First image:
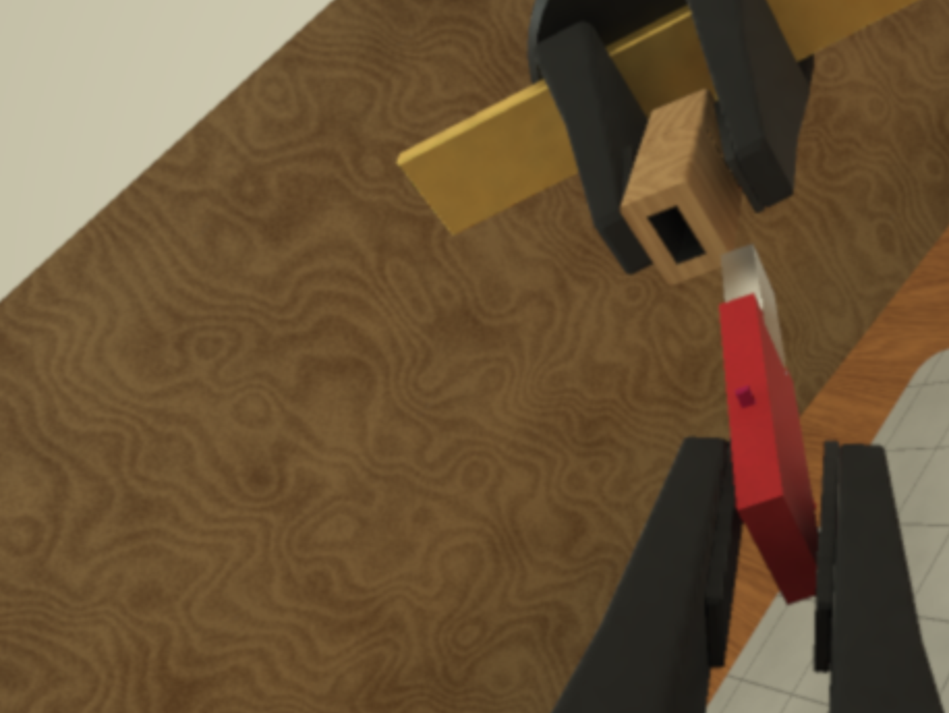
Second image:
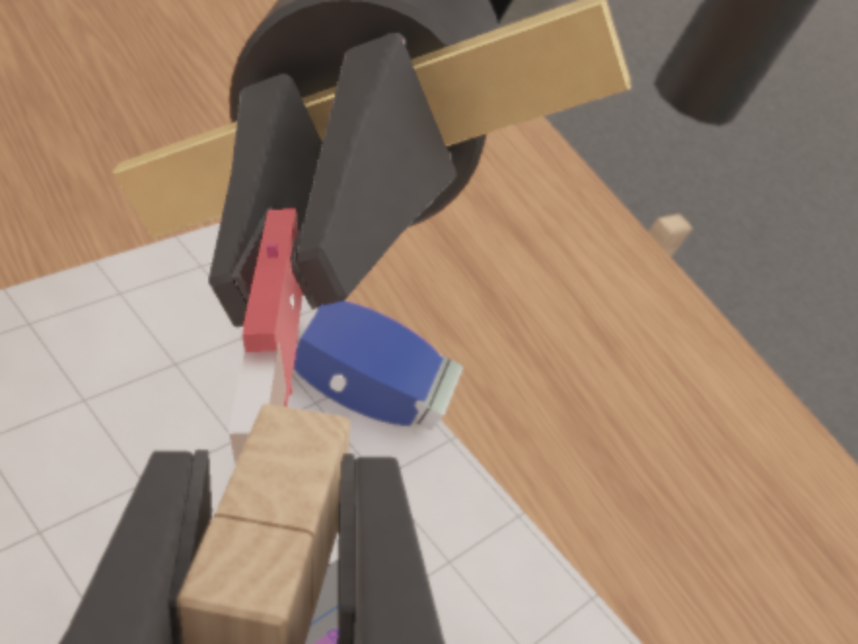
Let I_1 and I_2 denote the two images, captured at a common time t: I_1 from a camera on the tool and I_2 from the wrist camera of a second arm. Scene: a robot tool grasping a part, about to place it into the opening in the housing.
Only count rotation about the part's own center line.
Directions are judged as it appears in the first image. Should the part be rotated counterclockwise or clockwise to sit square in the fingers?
Clockwise
